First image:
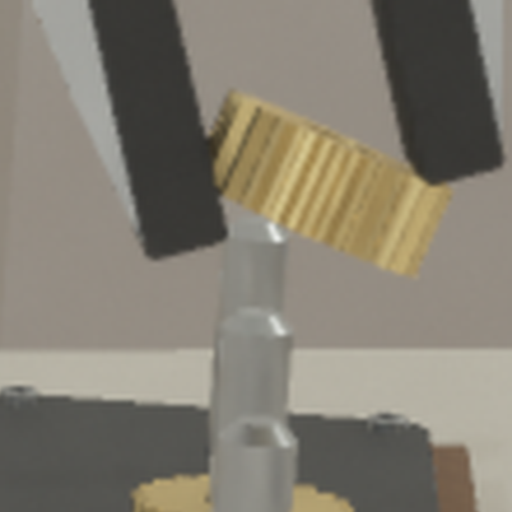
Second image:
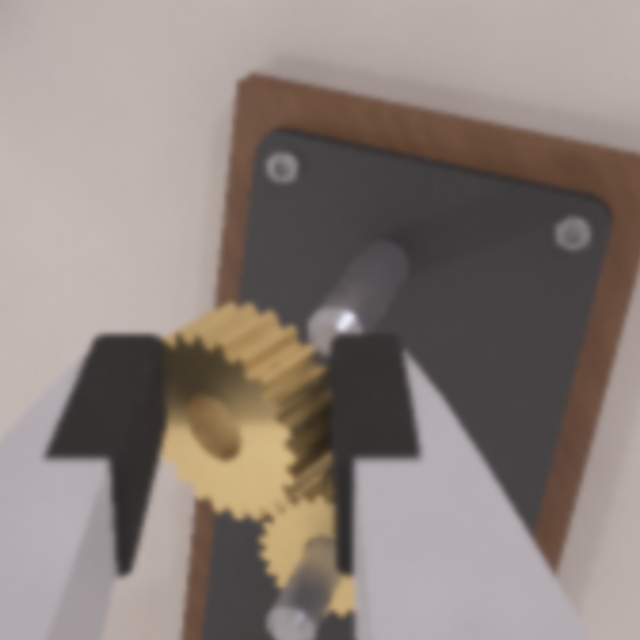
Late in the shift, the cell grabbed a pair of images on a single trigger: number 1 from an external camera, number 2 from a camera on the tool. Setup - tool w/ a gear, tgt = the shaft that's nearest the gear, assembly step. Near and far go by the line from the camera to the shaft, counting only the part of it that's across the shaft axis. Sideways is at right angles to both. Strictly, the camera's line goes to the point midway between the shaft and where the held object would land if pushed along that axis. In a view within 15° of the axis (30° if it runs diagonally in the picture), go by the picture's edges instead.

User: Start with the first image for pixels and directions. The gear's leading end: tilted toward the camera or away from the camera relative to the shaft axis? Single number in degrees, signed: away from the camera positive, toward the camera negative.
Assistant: -7.0
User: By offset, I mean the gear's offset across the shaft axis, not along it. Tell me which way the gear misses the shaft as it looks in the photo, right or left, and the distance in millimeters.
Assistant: Right, 3 millimeters
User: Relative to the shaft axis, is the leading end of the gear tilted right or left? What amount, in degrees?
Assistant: left, 19.4 degrees
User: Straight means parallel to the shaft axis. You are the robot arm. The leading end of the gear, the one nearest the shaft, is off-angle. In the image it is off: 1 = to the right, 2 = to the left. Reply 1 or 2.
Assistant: 2
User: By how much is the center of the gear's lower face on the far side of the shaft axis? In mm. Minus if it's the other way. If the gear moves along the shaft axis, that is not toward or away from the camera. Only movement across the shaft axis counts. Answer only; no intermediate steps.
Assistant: -1
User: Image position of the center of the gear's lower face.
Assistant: (303,226)
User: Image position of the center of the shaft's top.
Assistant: (259,420)
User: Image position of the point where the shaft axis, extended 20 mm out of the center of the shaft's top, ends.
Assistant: (275,231)
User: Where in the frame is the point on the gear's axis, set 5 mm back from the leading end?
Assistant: (323,181)
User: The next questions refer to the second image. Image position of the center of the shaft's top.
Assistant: (331,339)
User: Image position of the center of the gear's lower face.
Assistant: (264,394)
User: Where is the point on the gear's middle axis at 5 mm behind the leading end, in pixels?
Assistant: (238,411)
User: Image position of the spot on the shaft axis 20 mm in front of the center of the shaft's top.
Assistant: (286,404)
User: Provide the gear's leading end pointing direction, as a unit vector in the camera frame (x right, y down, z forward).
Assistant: [0.62, -0.37, 0.69]
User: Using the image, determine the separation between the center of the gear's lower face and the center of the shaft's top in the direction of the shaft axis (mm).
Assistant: 21 mm
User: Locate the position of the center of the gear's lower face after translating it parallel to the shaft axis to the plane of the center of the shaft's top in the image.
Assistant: (313,328)
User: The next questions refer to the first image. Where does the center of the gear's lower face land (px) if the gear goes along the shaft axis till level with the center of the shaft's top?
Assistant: (286,425)
